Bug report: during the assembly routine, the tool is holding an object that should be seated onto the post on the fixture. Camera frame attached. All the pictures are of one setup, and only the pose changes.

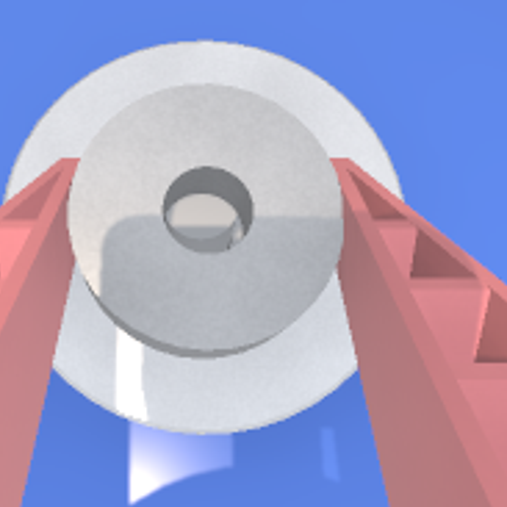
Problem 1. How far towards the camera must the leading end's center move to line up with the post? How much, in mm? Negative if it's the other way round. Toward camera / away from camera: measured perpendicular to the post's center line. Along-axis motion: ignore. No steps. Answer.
-5.3
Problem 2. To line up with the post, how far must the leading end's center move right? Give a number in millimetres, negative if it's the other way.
-0.8
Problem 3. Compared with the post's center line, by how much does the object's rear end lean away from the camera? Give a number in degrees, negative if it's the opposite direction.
0
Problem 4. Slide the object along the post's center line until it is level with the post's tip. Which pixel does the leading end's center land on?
(201, 234)
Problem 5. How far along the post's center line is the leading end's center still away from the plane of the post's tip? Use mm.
0.9 mm

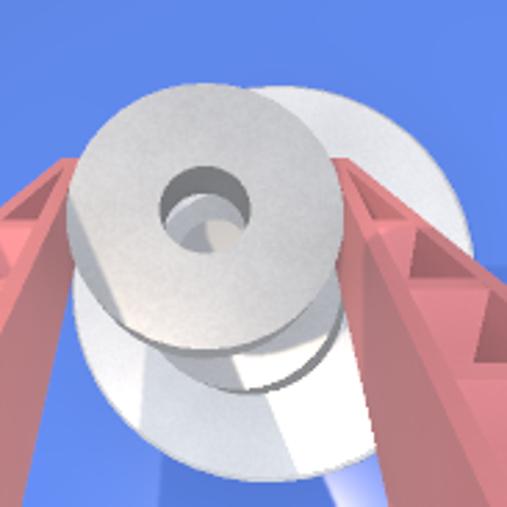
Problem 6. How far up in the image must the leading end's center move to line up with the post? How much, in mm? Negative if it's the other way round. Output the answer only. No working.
-1.9
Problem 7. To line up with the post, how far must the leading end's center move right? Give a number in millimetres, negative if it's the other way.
-0.1
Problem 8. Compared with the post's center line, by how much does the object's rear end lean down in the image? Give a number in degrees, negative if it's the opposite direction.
2
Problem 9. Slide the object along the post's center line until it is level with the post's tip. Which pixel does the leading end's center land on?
(213, 243)
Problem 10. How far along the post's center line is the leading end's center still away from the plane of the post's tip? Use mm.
6.6 mm
